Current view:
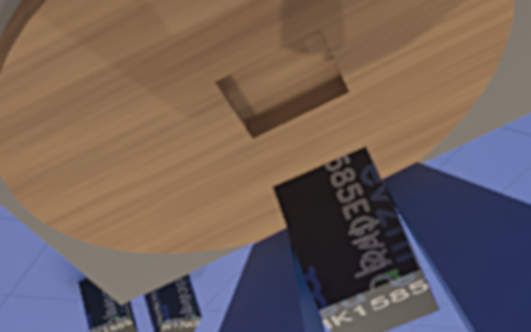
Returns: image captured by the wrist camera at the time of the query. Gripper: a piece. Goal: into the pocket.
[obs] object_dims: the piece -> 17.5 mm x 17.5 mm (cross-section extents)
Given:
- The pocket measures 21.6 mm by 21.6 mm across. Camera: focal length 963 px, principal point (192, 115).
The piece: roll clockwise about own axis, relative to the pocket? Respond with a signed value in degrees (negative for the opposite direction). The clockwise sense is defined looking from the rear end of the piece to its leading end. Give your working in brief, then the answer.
Across its leading end, its midline runs from (287, 208) to (377, 169)
Matched to the pocket, that would run from (287, 208) to (377, 169)
So it's rolled about 0°
Final answer: 0
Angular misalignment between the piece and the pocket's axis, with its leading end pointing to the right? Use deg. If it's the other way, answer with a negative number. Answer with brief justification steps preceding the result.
Leading end at (332, 189)
20 mm back along its center line: (370, 286)
If it were straight, that would be at (375, 284)
The difference has a component of 5.1 px to the left
At about 6.08 px/mm, that's 5.1 / 6.08 = 0.8 mm
Its rear end leans asin(0.8 / 20) = 2° that way, so its leading end points to the right
Final answer: 2
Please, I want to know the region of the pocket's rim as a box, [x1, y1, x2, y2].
[214, 29, 349, 139]
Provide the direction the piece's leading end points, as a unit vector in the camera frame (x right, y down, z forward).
[-0.23, -0.76, 0.61]
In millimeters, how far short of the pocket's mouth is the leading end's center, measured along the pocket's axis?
23.7 mm
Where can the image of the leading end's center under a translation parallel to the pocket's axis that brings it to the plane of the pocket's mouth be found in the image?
(288, 92)
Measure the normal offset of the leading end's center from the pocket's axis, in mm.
2.0 mm
